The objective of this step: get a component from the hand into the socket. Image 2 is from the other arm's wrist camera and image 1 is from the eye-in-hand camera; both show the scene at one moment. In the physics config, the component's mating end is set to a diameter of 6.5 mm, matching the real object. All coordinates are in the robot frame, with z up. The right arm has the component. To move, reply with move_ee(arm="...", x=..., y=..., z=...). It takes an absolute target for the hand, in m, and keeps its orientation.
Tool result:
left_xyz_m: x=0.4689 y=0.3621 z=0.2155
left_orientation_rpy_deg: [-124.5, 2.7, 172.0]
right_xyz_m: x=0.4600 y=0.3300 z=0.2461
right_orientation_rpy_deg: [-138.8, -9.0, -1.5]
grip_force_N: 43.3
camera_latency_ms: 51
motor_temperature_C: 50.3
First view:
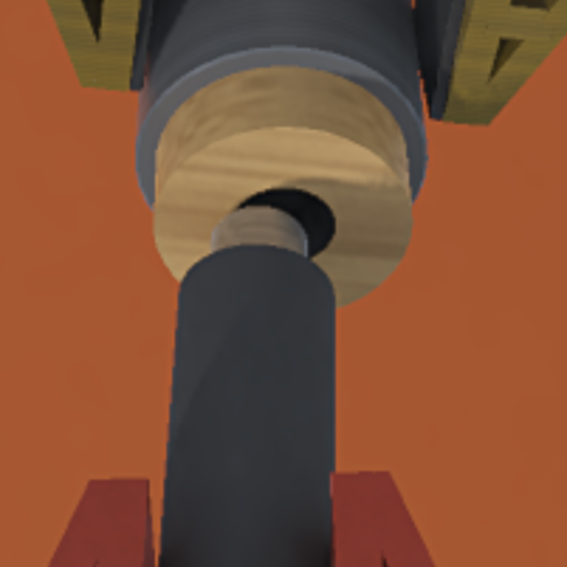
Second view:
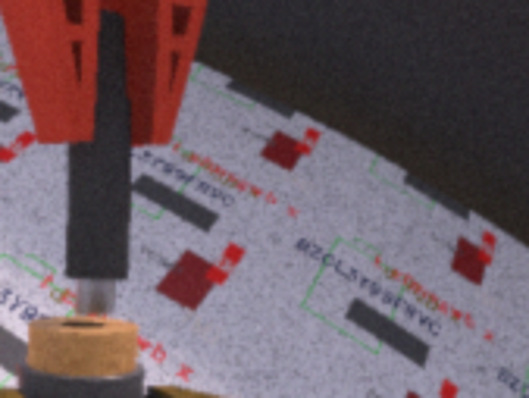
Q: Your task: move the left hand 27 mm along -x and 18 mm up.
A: move_ee(arm="left", x=0.4419, y=0.3621, z=0.2335)
